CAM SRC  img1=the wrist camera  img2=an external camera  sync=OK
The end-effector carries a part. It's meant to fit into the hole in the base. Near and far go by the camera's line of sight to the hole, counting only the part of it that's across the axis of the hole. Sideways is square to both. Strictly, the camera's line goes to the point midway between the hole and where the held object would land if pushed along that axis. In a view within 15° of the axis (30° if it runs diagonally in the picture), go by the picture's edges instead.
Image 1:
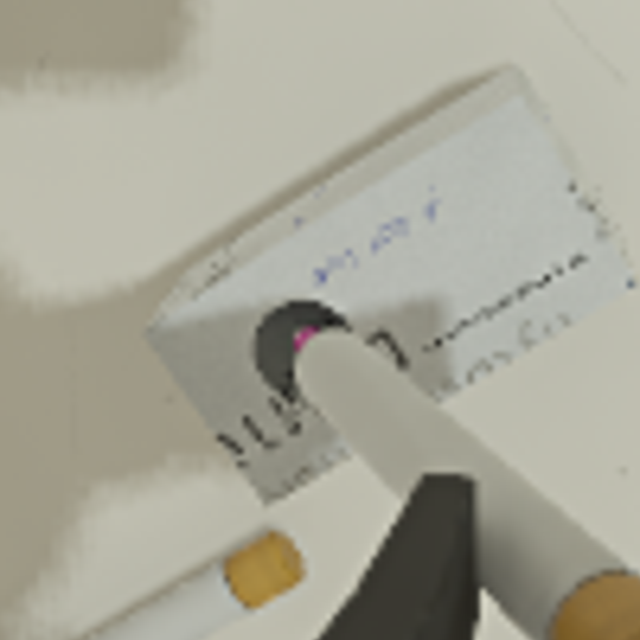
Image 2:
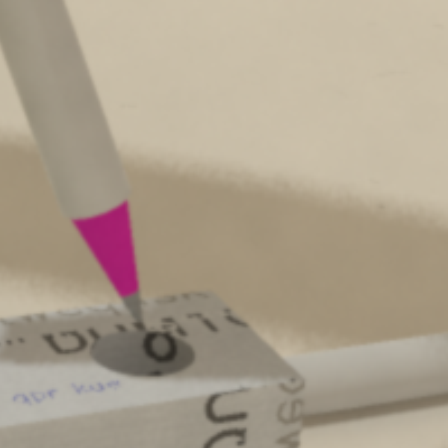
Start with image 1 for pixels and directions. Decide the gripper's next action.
Swing the part's rear end 18 degrees to the left and 11 degrees away from the viewer, pivoting on its leading end. Shift the part 2 mm to the right and 5 mm away from the viewer. Then slide it straight in.
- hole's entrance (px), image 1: [304, 351]
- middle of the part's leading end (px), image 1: [298, 332]
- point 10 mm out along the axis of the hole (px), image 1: [296, 374]
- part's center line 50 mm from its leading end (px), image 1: [415, 447]
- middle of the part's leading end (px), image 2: [139, 320]
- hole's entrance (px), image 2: [142, 353]
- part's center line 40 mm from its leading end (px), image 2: [42, 51]
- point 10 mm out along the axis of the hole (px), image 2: [146, 286]
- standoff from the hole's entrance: 7 mm
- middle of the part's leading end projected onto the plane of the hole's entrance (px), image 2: [136, 368]
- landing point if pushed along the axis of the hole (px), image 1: [304, 317]
